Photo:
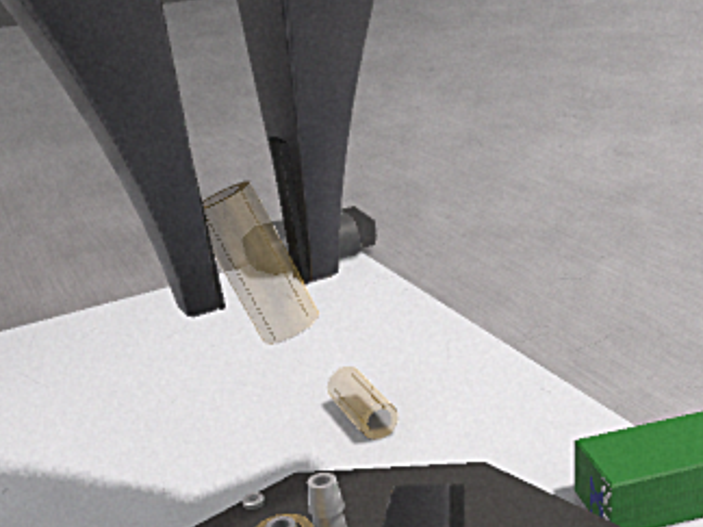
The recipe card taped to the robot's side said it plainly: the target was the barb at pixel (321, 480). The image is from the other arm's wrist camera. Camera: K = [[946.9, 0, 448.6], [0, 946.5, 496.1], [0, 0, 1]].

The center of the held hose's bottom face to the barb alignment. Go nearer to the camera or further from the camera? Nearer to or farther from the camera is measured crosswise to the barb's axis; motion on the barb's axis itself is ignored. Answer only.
nearer
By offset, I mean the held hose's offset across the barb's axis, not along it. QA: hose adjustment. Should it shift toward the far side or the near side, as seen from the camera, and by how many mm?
Near side, 6 mm
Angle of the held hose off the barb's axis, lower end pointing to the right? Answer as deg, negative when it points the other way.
18
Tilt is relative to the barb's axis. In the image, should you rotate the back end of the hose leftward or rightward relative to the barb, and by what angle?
Rightward, 18°
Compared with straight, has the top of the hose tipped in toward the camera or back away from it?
It has tipped 7 degrees back away from the camera.
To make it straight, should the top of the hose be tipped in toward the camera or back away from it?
It should be tipped 7 degrees in toward the camera.
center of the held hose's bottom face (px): (291, 328)
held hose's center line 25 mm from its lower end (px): (222, 200)
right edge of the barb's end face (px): (335, 477)
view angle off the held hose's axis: 74°
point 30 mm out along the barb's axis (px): (295, 340)
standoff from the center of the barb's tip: 30 mm
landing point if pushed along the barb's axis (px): (317, 463)
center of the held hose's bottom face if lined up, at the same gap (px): (296, 342)
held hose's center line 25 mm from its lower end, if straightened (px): (266, 191)
